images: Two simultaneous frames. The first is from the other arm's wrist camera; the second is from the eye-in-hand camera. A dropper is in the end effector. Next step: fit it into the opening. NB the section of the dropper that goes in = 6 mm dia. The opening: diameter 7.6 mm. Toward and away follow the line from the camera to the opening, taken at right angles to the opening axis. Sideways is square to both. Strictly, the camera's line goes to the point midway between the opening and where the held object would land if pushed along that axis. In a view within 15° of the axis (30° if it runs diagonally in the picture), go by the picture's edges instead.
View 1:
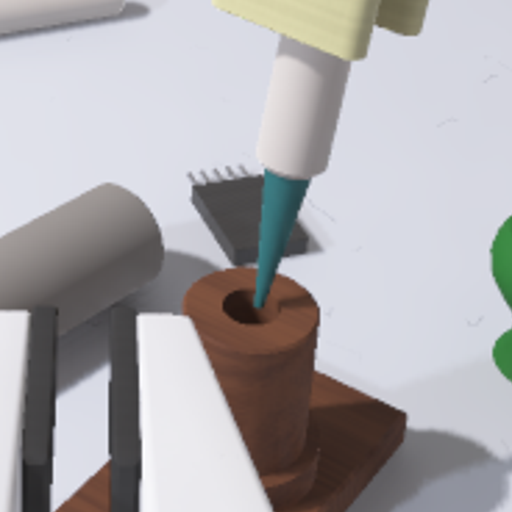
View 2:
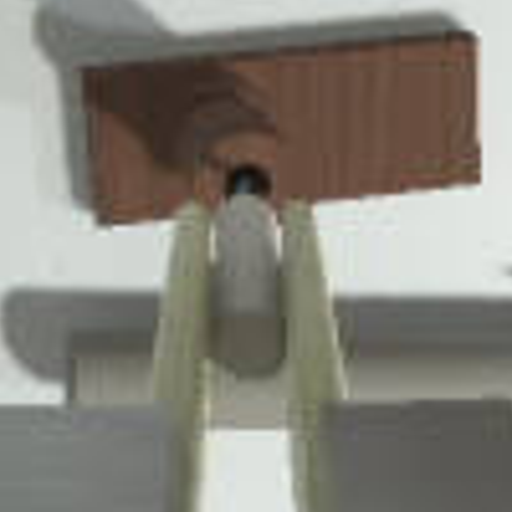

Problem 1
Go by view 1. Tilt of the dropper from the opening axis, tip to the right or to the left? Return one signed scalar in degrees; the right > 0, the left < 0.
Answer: -6
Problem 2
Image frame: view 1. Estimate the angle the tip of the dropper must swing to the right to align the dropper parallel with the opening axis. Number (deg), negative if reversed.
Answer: 6
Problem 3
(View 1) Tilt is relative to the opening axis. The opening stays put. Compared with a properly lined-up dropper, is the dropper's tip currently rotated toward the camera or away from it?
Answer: The tip is rotated 7° toward the camera.
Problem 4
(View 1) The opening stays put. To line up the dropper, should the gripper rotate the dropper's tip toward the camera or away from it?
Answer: Rotate the tip 7° away from the camera.
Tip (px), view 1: [259, 306]
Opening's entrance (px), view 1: [251, 306]
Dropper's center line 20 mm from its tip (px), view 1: [289, 168]
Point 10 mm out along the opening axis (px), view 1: [257, 243]
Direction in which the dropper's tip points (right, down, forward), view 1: [-0.15, 0.90, 0.40]
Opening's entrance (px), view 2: [247, 186]
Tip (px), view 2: [244, 181]
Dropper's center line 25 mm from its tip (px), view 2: [245, 234]
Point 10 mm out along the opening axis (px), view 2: [258, 206]
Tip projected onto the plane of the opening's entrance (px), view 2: [244, 181]
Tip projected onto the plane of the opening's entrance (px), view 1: [259, 307]
